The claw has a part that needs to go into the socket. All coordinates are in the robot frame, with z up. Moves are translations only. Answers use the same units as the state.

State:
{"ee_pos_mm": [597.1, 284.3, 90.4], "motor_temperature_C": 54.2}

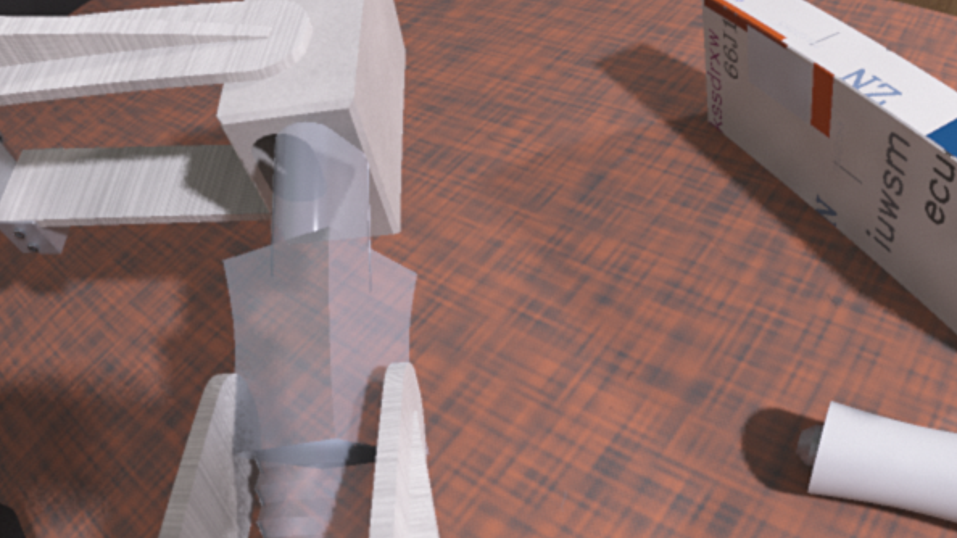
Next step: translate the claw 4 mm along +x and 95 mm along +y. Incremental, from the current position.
[4.0, 95.0, 0.0]
